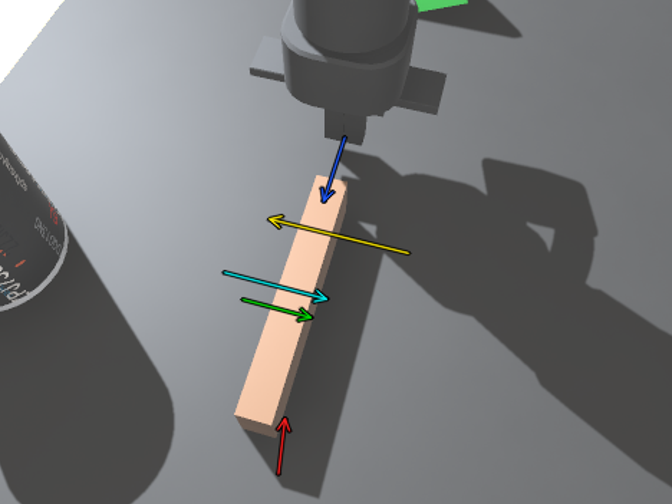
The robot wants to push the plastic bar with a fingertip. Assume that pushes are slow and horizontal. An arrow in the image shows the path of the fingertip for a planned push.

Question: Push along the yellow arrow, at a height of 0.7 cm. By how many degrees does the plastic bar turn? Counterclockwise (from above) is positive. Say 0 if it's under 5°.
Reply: 35
